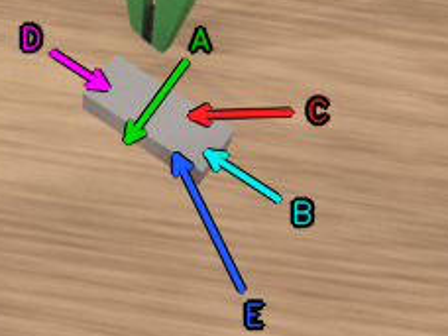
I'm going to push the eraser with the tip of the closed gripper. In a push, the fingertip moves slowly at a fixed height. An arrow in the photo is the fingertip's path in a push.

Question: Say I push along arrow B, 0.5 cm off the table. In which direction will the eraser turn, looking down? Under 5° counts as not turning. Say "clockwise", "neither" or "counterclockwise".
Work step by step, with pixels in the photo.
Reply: The push goes from (278, 198) to (207, 153).
In the photo, it goes mostly left.
The center of mass is at (156, 118).
The push's line passes through the center of mass.
Pushing left, through the center of mass, slides it with almost no turn.
Answer: neither
